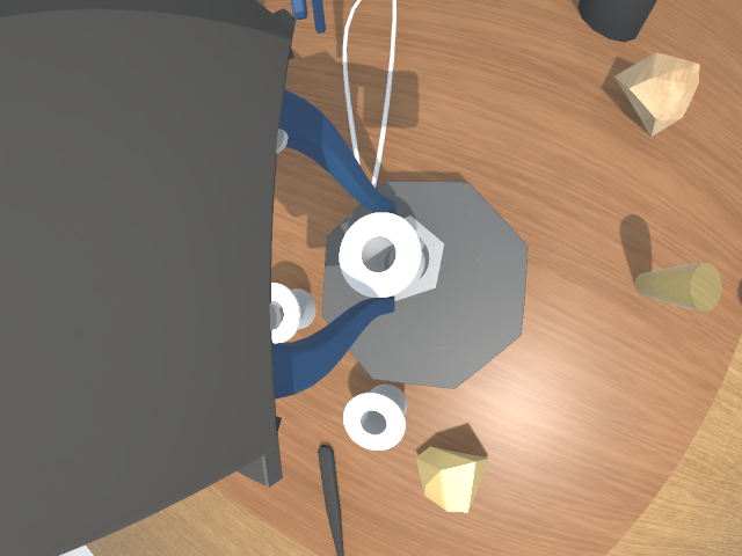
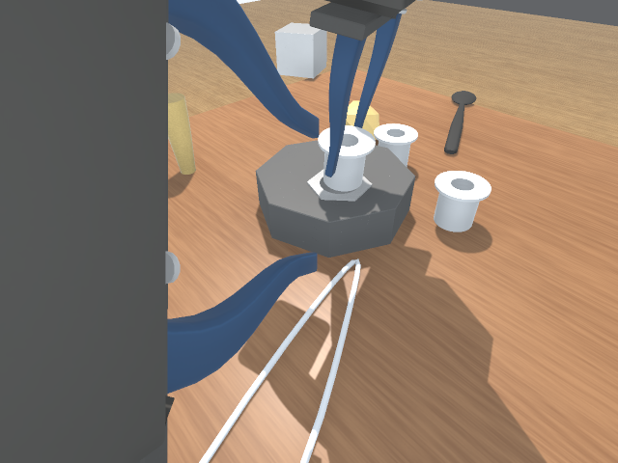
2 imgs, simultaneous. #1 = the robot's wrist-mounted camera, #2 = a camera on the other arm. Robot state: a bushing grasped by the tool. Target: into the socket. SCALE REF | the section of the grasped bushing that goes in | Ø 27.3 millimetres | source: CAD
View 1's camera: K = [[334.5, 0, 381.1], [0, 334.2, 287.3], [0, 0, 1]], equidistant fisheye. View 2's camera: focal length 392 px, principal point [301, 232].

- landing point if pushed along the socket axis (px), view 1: [399, 262]
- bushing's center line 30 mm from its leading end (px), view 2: [346, 141]
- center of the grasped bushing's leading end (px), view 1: [398, 262]
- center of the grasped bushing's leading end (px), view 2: [342, 179]
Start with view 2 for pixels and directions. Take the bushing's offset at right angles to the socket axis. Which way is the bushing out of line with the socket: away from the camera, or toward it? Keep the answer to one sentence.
It is out of line away from the camera.
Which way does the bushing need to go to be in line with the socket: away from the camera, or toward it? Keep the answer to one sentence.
It needs to go toward the camera.
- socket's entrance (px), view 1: [402, 258]
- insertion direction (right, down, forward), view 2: [0.03, 0.77, 0.64]
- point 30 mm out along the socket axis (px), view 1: [389, 254]
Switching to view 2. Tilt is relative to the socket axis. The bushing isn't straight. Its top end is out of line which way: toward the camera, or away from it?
toward
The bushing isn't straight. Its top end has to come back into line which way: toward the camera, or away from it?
away
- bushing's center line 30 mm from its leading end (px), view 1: [379, 254]
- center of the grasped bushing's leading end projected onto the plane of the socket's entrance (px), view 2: [342, 181]
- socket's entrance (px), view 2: [339, 182]
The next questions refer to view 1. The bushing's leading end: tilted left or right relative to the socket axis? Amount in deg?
right, 4°
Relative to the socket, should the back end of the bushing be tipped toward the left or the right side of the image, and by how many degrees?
Toward the right side, 4 degrees
